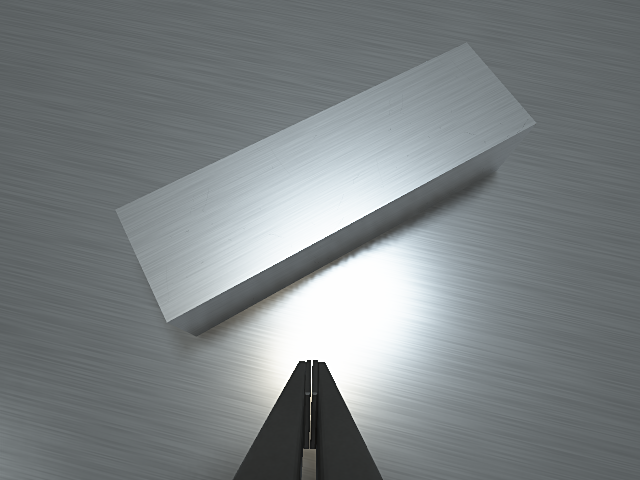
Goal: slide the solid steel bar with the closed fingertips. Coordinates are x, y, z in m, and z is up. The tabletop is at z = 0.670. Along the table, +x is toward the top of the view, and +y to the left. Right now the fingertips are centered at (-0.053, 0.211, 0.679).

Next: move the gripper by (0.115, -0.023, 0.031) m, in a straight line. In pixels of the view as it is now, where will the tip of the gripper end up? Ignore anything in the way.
(383, 20)

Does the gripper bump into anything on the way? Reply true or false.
true
